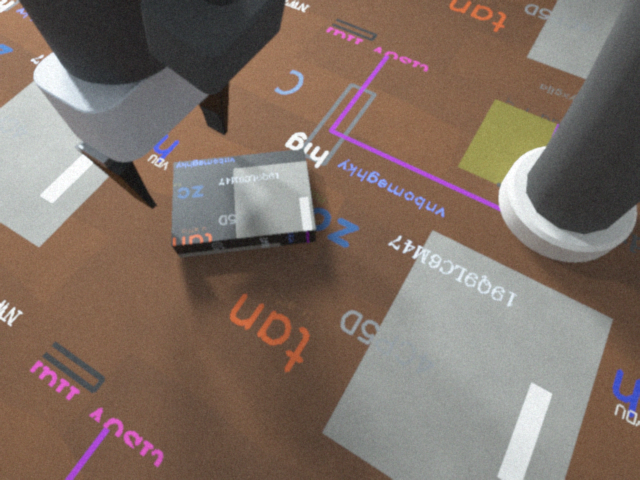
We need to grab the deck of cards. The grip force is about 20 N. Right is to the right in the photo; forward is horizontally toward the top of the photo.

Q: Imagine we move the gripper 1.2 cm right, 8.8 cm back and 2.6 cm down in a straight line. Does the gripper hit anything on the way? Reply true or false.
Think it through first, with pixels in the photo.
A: Path of the gripper's tip: [183, 164] to [194, 297]
Height above the table: 3.7 cm to 1.1 cm
After 6.3 cm, a finger hits the deck of cards at [215, 209].
Answer: true
